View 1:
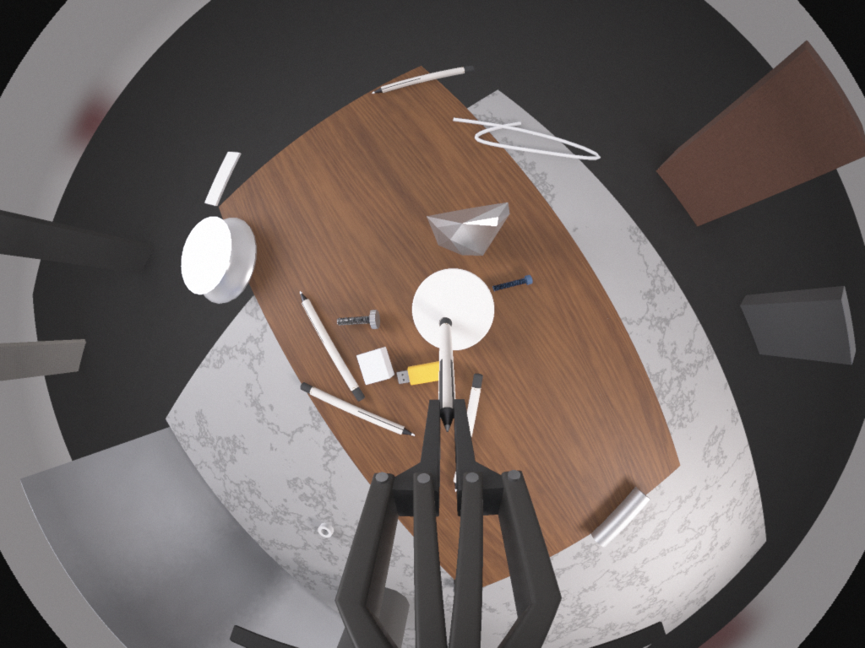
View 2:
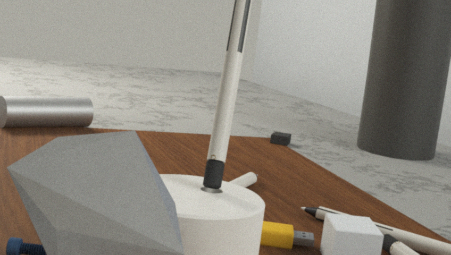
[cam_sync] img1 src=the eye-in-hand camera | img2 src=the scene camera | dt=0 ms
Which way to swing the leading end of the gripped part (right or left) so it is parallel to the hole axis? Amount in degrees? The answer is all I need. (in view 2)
3° right
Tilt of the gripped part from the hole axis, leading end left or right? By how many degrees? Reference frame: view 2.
3° left
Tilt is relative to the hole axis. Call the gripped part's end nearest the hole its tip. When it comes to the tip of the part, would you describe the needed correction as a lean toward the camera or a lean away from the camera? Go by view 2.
Away
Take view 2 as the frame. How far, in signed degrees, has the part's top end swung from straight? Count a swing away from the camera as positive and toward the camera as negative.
+23°
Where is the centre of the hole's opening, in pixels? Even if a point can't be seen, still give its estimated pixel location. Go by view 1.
(445, 323)
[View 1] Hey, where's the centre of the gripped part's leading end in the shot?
(445, 322)
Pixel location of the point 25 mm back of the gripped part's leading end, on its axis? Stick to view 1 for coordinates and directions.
(445, 334)
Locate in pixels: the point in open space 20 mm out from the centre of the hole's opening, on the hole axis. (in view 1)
(444, 323)
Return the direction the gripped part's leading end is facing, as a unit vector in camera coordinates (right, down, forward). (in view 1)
[0.03, -0.39, 0.92]
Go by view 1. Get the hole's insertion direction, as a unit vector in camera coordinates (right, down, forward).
[0.08, -0.01, 1.00]
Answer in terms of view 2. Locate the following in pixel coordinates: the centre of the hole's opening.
(211, 190)
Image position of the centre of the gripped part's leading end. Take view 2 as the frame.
(211, 187)
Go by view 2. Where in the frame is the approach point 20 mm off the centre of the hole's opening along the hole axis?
(216, 151)
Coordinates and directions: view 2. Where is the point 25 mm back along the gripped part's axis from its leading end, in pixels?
(219, 139)
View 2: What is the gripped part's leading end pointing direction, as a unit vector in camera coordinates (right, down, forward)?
[-0.16, 0.96, -0.22]
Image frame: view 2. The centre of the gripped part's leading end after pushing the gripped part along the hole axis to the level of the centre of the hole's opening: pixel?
(211, 190)
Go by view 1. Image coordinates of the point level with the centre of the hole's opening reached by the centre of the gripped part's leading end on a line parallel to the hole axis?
(445, 322)
